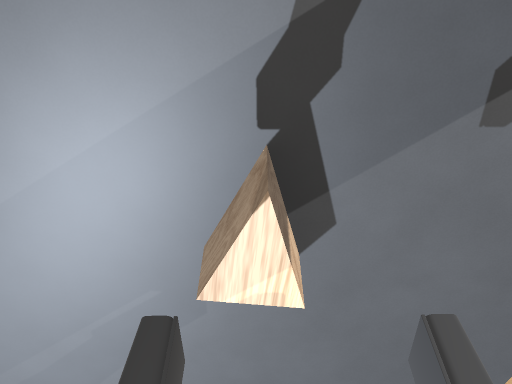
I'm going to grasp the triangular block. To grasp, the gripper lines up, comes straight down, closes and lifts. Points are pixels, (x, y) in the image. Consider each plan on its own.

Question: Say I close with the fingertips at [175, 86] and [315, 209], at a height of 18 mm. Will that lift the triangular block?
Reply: No.

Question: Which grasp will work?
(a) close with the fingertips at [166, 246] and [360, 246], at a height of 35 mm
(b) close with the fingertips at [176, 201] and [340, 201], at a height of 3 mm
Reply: (b)

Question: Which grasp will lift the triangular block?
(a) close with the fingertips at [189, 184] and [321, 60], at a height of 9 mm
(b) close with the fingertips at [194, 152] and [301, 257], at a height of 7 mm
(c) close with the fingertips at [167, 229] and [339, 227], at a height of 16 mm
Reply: (c)
